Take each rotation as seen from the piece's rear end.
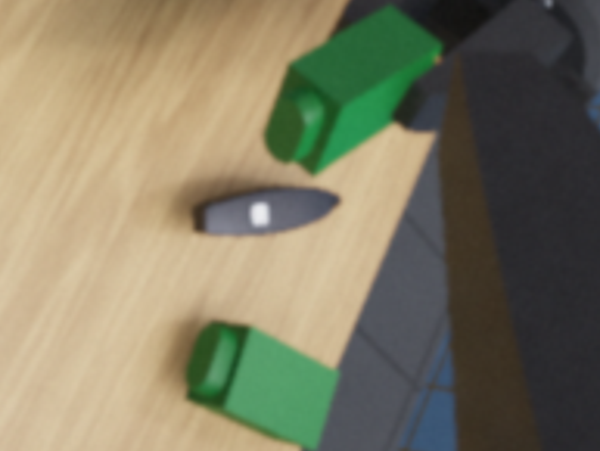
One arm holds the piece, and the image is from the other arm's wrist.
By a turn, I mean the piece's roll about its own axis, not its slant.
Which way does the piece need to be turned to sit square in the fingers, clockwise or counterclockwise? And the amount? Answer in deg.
counterclockwise, 6°
